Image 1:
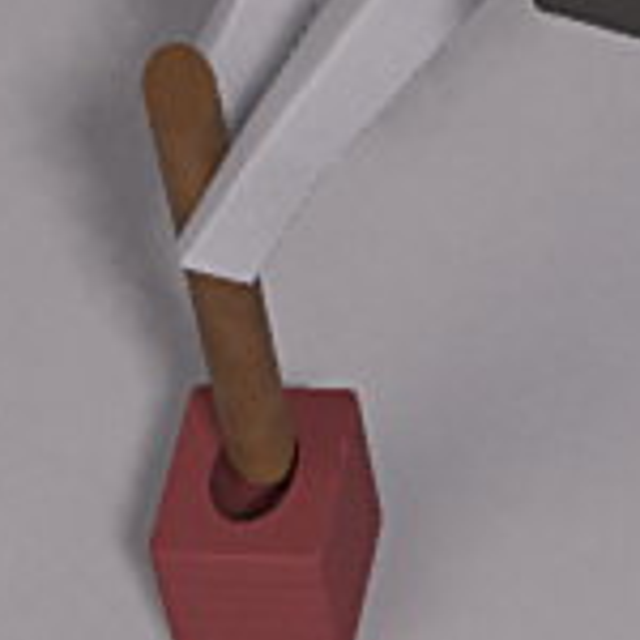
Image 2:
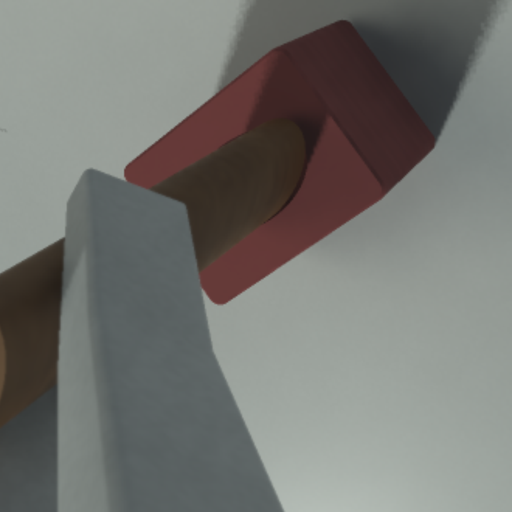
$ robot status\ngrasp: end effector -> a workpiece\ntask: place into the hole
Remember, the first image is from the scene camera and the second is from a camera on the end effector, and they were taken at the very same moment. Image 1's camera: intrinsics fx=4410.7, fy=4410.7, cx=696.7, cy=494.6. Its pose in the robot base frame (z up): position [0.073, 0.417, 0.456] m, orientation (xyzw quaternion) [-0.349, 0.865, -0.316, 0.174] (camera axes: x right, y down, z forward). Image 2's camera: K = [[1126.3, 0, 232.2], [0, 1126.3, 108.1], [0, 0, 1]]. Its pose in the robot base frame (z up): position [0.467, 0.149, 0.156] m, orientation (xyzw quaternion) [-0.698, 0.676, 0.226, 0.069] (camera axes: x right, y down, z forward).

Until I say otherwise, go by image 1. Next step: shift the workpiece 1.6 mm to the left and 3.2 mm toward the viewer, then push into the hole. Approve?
Not yet. Twist the workpiece 19° clockwise, as seen from its tail end. Then make that move, and slide it straight in.
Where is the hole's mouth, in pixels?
(254, 468)
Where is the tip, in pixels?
(259, 439)
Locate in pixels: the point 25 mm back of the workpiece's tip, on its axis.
(229, 309)
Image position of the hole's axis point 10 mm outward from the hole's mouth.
(242, 418)
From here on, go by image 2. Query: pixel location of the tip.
(261, 174)
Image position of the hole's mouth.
(246, 181)
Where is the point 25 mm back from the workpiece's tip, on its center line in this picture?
(173, 233)
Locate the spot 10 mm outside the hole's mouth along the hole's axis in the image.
(214, 203)
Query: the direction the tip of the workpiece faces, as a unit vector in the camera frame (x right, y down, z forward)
[0.41, -0.21, 0.89]
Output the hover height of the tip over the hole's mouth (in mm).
2.0 mm
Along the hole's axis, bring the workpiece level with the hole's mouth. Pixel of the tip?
(267, 170)
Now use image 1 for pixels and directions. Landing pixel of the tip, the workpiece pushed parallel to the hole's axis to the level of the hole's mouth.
(261, 449)
